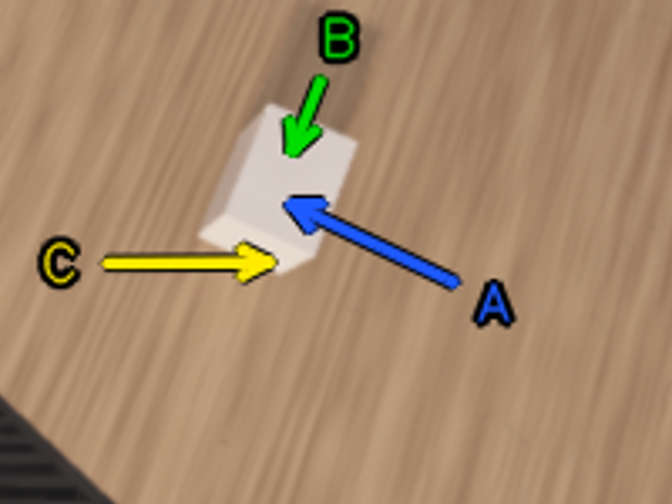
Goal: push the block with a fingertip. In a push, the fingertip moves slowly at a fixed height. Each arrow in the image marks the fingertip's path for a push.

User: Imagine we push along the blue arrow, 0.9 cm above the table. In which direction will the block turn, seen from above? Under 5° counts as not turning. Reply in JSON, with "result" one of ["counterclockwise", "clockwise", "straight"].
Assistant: {"result": "straight"}

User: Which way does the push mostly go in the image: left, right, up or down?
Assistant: left

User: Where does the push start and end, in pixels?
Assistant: From [453, 282] to [291, 204]
